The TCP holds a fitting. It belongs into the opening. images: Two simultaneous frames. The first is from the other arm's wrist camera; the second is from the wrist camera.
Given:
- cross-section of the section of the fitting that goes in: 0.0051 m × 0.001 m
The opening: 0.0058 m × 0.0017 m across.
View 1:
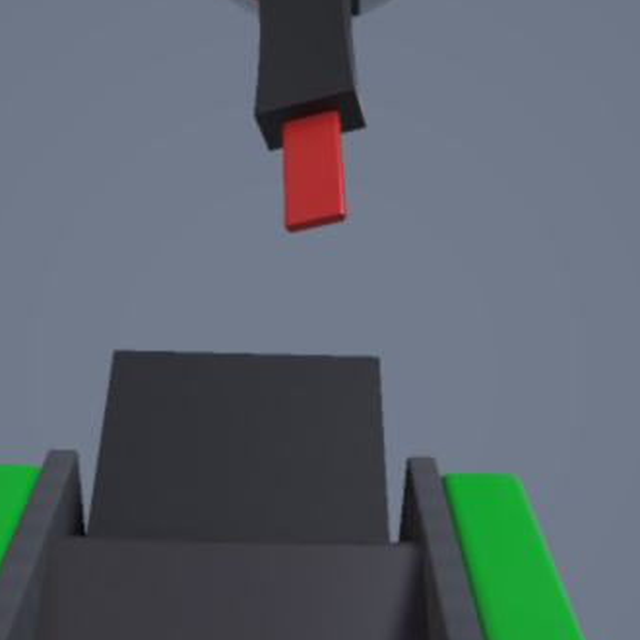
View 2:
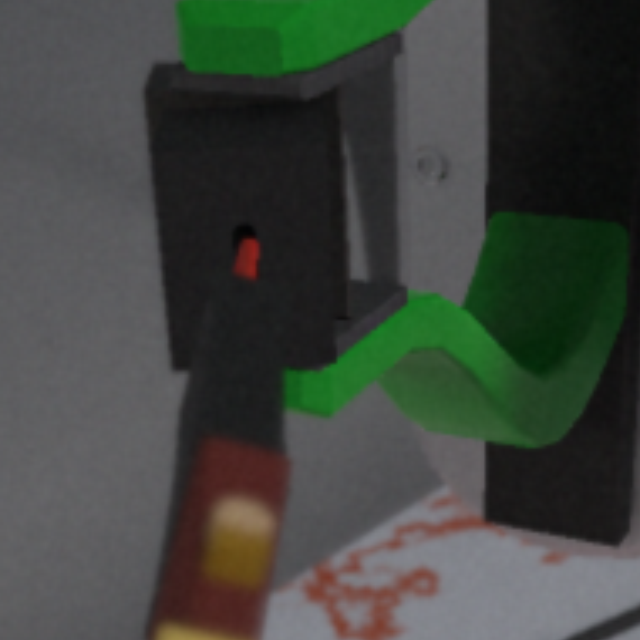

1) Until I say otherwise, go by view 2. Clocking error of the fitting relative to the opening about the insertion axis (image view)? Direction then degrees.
CW 18.6 deg
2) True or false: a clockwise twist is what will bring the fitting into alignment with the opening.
False
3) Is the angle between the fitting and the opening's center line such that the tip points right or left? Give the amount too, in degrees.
left, 0.2 degrees
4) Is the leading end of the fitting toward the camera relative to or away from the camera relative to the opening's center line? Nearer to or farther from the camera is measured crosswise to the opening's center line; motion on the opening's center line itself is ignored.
toward
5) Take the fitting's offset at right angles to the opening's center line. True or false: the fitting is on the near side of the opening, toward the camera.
True
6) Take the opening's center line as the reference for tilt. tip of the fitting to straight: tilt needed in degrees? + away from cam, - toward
+1.7°
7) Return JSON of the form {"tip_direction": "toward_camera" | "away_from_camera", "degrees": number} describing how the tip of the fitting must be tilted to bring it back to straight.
{"tip_direction": "away_from_camera", "degrees": 1.7}
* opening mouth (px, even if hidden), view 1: (248, 406)
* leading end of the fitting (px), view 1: (315, 223)
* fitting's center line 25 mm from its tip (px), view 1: (306, 29)
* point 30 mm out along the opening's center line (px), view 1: (260, 115)
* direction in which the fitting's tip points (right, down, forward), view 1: [0.03, 0.83, -0.56]
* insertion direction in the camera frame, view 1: [0.00, 0.83, -0.56]
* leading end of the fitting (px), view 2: (241, 275)
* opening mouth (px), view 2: (246, 262)
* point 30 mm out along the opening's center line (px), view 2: (229, 432)
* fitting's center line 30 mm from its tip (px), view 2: (219, 507)
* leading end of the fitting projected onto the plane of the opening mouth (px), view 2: (249, 198)
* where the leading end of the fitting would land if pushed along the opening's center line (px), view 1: (317, 403)
